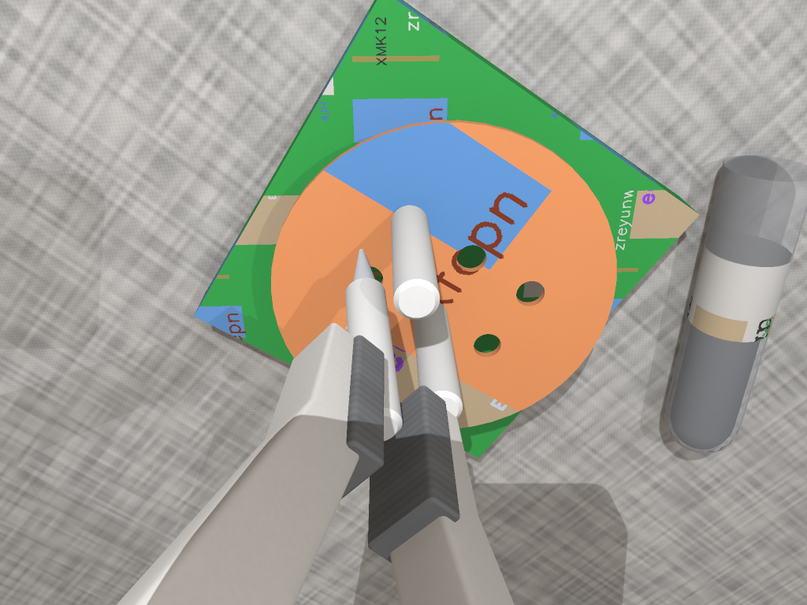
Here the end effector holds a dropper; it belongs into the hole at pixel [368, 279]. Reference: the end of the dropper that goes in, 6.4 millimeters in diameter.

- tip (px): (361, 250)
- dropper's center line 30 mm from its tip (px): (368, 326)
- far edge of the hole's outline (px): (368, 292)
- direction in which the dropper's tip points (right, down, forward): [-0.10, -0.61, 0.79]
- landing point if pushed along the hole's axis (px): (361, 245)
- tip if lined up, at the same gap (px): (368, 284)
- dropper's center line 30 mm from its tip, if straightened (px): (357, 309)
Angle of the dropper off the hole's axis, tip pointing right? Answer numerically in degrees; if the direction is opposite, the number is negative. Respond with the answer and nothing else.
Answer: -5
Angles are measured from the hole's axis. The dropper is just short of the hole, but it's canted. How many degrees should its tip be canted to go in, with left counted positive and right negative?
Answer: -5°
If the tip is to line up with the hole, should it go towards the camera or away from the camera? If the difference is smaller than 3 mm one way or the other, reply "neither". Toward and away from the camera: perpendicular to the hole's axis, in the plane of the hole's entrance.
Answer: away
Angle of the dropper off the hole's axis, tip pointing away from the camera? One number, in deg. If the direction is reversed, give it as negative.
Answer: -8
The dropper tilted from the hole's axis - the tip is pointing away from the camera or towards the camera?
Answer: towards
